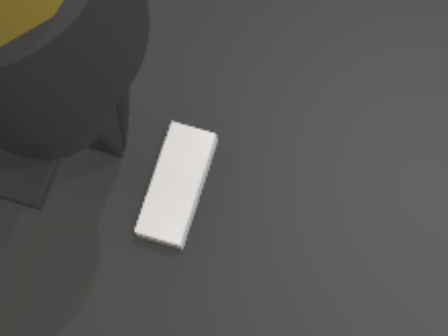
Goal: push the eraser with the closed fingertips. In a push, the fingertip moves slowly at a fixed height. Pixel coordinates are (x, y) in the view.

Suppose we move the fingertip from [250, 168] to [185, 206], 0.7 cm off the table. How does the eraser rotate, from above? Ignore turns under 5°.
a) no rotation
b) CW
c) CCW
b
